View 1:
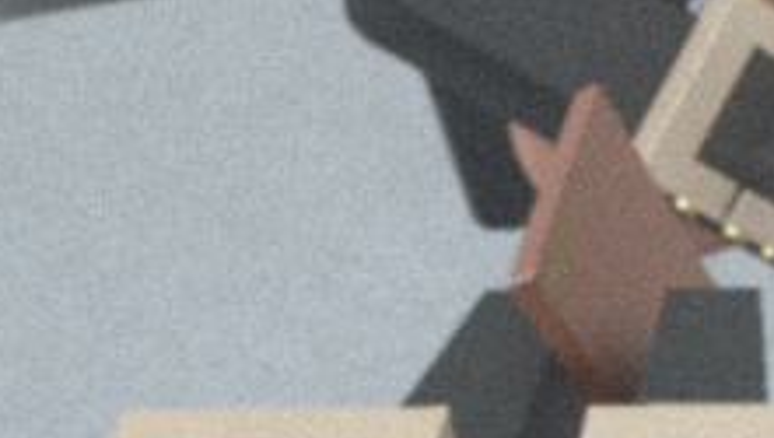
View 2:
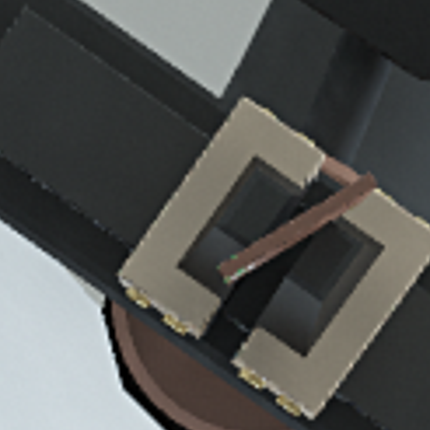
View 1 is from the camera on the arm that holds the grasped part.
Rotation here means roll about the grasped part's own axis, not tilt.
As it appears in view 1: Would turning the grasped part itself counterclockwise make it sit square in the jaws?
no
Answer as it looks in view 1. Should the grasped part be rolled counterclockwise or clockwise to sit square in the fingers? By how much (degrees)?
clockwise, 24 deg
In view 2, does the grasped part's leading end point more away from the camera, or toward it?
toward
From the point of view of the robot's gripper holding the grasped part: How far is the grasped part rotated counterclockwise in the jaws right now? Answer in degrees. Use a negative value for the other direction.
24
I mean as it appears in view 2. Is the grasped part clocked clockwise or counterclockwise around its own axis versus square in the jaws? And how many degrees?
clockwise, 24 deg
